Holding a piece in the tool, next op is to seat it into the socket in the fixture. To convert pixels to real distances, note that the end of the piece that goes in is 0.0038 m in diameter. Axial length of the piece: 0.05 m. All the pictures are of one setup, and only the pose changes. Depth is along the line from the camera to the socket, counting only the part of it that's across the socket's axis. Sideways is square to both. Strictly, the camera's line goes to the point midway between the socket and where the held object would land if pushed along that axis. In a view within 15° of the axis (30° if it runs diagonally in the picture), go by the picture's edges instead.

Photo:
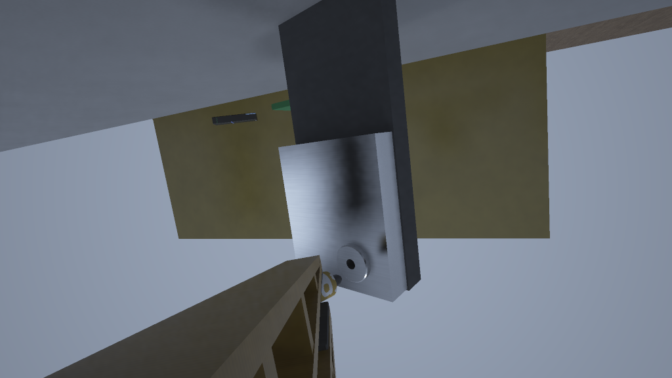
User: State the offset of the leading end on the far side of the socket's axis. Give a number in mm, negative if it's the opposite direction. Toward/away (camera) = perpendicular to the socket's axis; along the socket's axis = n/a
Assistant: -2.9
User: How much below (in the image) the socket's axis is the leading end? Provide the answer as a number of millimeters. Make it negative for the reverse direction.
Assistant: 2.2
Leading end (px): (339, 278)
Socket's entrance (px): (350, 264)
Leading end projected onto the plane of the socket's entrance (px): (358, 266)
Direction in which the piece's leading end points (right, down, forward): [0.66, -0.07, 0.75]

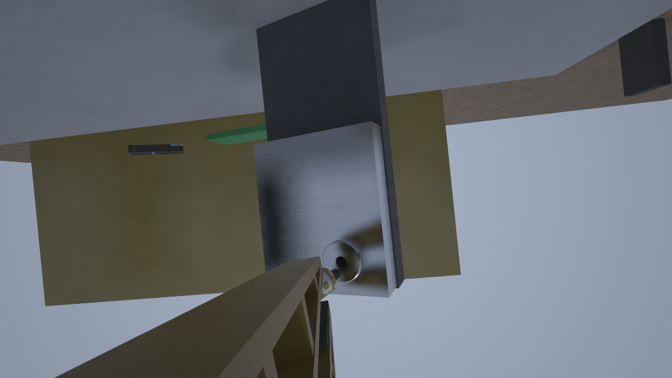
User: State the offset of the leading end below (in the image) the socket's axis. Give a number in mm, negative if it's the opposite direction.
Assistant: 3.0
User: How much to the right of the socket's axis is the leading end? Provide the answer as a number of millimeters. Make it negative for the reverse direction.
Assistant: 0.2
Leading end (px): (338, 272)
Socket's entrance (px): (340, 261)
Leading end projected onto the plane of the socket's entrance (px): (341, 270)
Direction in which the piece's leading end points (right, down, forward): [0.64, -0.20, 0.74]
